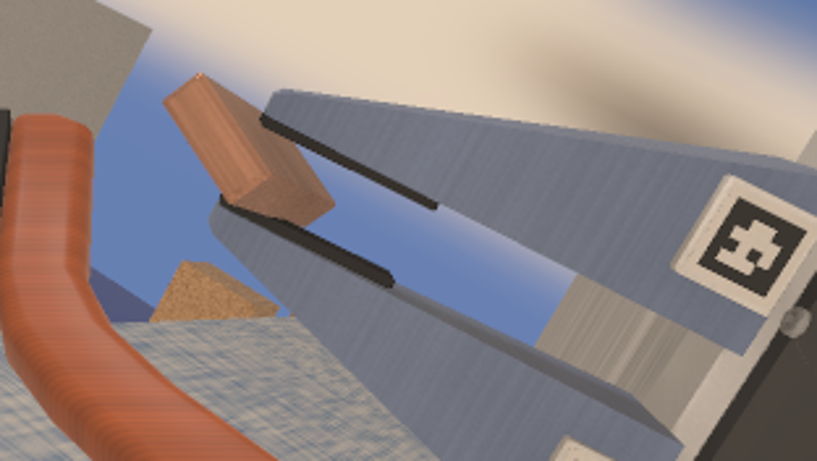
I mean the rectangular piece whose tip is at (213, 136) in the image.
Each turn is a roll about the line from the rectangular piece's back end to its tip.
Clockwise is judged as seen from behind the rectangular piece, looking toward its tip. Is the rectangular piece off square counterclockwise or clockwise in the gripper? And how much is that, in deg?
Counterclockwise, 25.7°
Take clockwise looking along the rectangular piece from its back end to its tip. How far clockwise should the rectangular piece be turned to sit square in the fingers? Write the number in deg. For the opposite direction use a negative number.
25.7
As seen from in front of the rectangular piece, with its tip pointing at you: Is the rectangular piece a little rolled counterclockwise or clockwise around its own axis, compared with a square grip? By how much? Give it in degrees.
Clockwise, 25.7°
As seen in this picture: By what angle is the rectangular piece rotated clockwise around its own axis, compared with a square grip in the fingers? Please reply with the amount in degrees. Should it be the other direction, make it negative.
25.7
